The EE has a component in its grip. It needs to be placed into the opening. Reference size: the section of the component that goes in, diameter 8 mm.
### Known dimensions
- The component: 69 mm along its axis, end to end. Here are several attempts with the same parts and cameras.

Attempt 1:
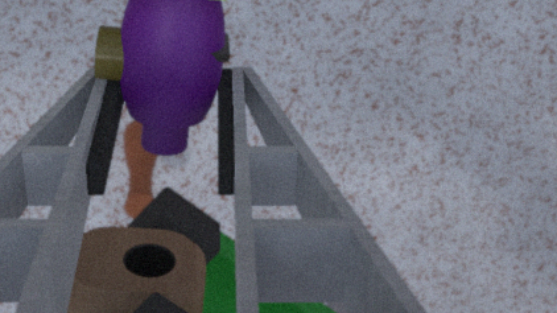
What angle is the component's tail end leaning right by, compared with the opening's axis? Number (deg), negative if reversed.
0
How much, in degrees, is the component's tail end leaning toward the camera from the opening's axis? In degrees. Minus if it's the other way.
-6
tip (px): [164, 146]

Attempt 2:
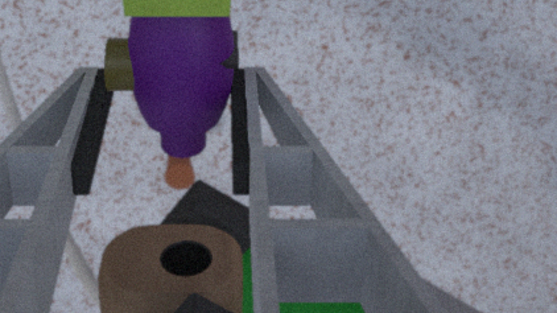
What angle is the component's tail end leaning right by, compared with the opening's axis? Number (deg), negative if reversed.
0
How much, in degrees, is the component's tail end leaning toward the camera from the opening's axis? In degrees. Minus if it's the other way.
0
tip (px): [183, 145]

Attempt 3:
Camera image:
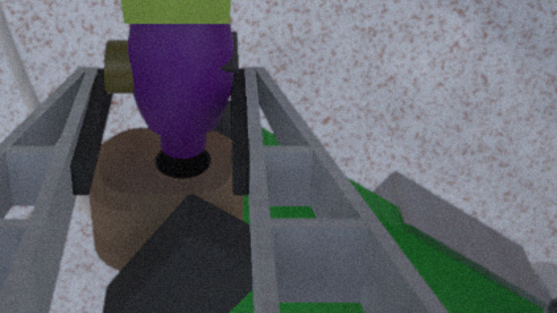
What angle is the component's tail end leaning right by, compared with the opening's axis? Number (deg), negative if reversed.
0
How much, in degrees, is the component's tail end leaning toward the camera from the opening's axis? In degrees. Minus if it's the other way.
-1
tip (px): [183, 144]

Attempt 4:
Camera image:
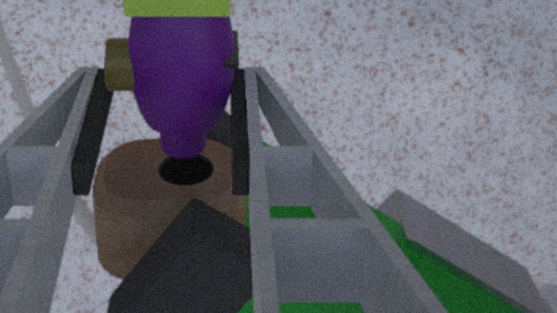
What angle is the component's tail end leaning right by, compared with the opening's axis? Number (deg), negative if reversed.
0
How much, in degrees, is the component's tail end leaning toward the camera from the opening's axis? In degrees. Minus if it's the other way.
0
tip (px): [183, 145]

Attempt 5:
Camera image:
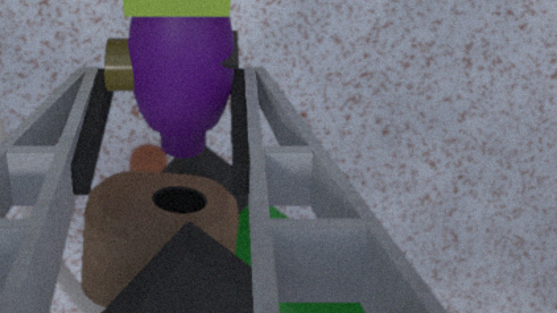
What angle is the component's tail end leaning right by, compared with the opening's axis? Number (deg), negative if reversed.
-5
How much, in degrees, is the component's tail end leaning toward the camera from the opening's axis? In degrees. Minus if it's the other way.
9
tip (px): [183, 145]

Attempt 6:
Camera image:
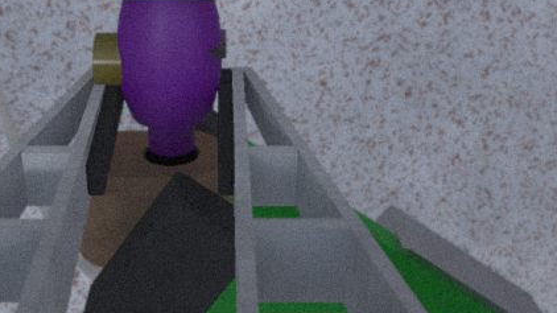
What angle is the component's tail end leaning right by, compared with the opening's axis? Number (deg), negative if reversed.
0
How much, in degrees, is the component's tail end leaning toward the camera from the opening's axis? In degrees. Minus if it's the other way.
0
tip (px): [171, 146]

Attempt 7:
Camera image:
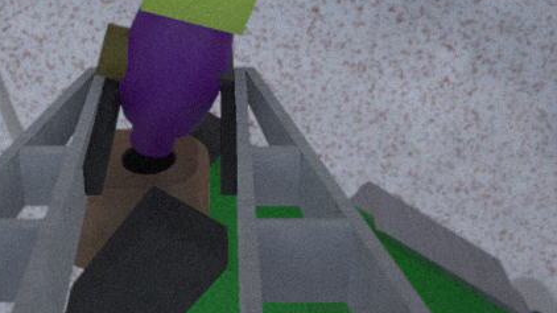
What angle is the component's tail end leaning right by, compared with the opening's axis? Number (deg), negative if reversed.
16
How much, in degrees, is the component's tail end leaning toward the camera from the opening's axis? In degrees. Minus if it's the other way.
3
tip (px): [151, 143]

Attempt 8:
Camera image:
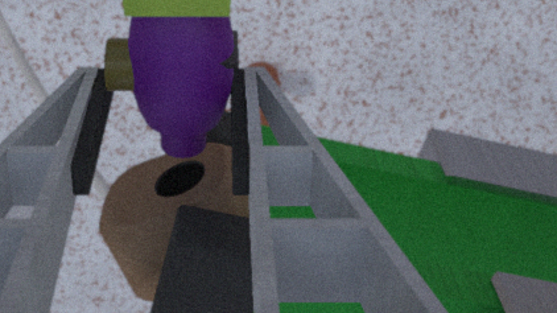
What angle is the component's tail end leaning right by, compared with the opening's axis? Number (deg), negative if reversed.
20
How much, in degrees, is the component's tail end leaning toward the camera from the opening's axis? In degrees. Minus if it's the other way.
7
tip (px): [183, 145]
